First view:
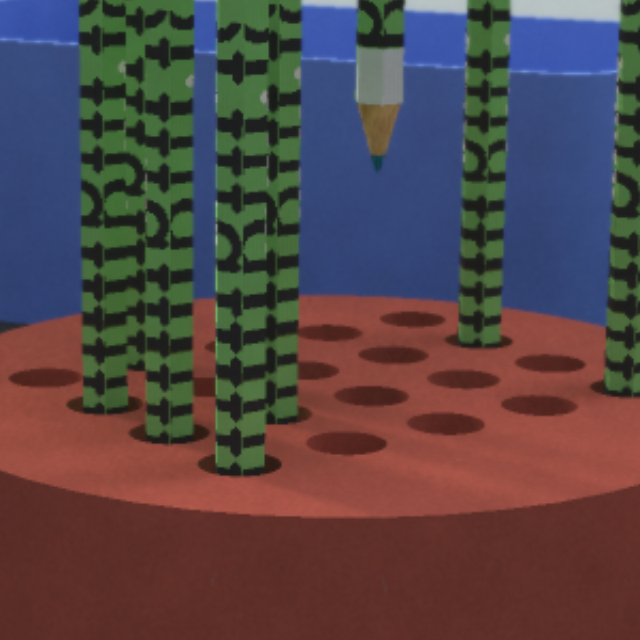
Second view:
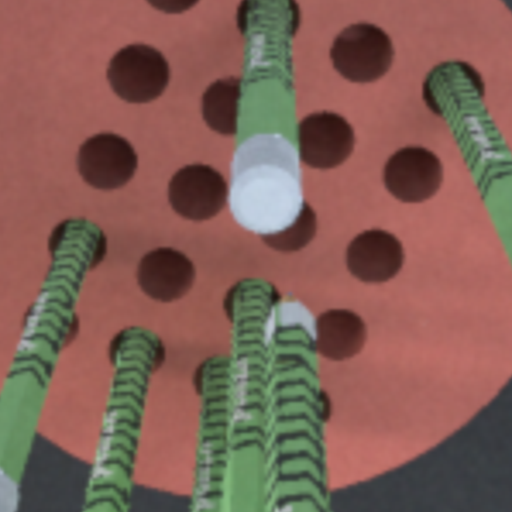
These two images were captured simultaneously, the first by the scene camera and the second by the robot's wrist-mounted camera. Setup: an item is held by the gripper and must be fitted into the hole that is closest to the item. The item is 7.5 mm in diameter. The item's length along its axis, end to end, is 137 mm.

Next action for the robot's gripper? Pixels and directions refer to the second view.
It's lined up and straight, so push it straight in.
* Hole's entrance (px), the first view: [371, 395]
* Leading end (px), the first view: [377, 171]
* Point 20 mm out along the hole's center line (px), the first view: [374, 265]
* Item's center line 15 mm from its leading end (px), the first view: [379, 69]
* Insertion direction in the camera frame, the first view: [-0.02, 0.97, 0.22]
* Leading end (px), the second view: [289, 294]
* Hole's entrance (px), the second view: [287, 224]
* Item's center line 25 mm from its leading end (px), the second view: [291, 364]
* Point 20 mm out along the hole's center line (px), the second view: [288, 264]
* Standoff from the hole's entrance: 34.1 mm
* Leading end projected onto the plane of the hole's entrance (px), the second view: [287, 221]
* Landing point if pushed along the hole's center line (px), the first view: [373, 395]
